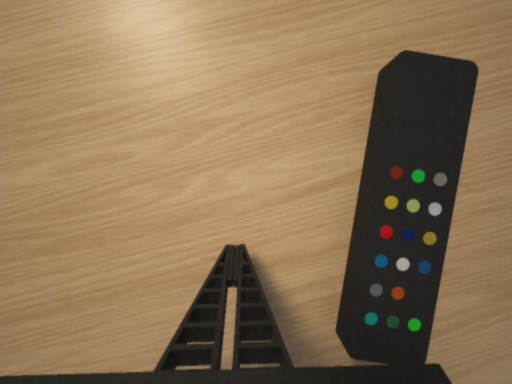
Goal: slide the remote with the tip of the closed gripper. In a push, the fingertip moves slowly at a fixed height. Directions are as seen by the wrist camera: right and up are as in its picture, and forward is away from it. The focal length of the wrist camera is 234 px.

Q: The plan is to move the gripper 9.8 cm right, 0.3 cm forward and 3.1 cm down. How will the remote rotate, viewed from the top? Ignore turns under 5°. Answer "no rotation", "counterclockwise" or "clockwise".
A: counterclockwise
